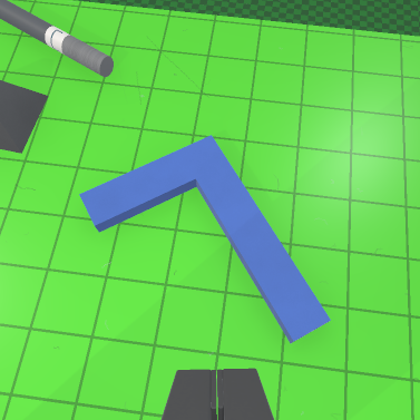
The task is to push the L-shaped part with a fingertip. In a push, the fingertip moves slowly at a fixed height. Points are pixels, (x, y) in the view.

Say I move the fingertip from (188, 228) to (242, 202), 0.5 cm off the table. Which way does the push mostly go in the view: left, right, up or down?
right

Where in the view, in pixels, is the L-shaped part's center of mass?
(211, 217)

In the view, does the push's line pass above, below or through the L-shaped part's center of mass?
Through it

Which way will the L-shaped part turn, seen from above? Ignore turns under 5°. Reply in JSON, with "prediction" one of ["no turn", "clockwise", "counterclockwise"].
{"prediction": "no turn"}
